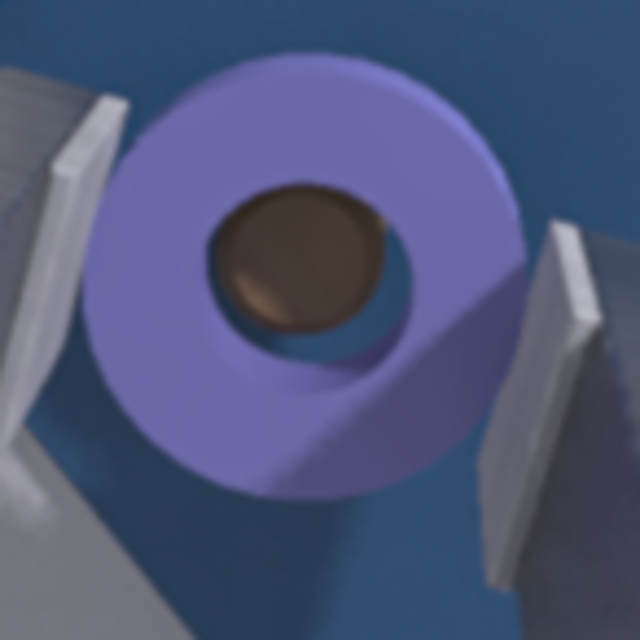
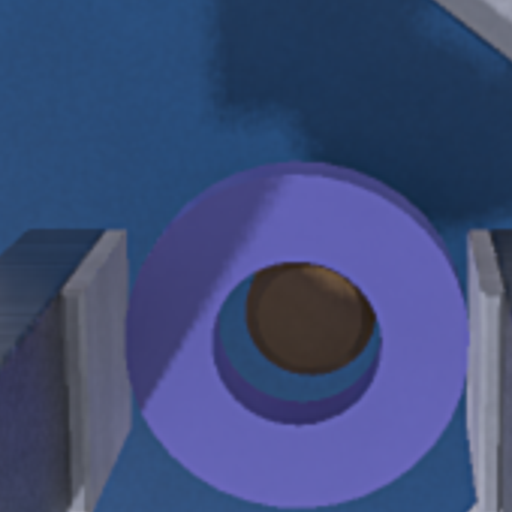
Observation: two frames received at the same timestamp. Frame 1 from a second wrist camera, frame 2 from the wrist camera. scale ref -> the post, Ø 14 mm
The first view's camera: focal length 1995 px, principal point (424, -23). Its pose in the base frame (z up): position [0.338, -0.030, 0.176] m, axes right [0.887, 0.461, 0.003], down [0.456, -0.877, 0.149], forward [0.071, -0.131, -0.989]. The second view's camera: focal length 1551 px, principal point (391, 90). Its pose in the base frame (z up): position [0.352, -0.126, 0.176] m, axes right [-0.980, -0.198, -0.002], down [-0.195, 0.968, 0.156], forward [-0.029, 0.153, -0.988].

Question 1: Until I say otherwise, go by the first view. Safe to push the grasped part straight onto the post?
Yes. It's lined up and straight, so slide it straight on.

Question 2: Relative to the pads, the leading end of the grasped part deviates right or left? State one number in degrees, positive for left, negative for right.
0.0
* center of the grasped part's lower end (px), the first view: (310, 262)
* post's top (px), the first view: (299, 259)
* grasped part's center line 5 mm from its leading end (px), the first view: (306, 281)
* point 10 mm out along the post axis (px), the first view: (291, 297)
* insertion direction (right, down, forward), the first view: [0.00, -0.15, 0.99]
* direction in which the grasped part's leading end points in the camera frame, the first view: [0.00, -0.15, 0.99]
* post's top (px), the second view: (309, 316)
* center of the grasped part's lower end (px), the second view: (300, 323)
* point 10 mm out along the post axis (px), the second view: (304, 347)
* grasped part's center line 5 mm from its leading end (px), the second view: (298, 338)
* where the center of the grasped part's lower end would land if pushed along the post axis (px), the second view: (301, 320)
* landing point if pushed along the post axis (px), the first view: (310, 258)
